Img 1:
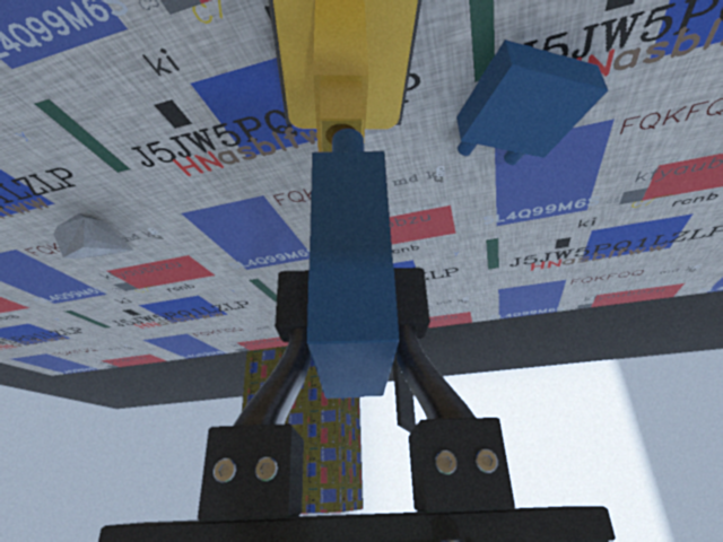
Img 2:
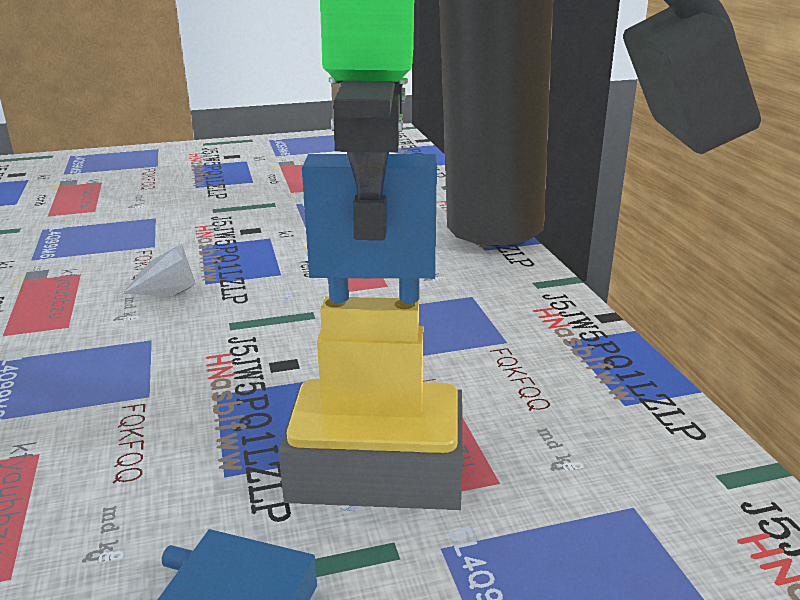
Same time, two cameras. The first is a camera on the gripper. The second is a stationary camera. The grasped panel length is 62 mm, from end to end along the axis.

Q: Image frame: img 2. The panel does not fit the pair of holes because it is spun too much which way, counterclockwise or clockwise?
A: counterclockwise

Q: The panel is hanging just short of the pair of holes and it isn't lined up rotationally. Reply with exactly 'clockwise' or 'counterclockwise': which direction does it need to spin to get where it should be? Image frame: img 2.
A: clockwise

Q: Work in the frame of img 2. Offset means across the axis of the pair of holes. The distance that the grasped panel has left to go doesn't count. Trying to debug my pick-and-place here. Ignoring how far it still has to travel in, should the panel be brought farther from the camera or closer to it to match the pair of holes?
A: Farther

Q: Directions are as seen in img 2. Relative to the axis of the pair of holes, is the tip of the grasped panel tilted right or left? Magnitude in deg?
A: 0°

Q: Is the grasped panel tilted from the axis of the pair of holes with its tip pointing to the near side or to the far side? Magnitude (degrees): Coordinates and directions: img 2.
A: 0°

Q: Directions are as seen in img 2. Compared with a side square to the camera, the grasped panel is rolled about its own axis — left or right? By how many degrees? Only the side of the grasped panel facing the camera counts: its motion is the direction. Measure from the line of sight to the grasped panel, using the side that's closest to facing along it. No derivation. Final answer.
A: left, 4°
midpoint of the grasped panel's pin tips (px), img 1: x=349, y=174
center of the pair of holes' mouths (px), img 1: x=341, y=171
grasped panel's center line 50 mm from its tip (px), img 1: x=352, y=328
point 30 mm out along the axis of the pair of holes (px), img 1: x=342, y=253
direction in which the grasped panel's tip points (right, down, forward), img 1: [-0.03, -0.89, 0.46]
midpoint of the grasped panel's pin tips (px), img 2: x=374, y=299
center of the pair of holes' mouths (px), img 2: x=370, y=303
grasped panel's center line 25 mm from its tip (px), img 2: x=372, y=246
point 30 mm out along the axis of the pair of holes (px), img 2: x=368, y=240
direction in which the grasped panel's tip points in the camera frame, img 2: [0.01, 0.88, 0.47]
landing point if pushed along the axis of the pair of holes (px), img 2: x=374, y=305
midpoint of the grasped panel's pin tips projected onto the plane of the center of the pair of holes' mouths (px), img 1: x=348, y=166
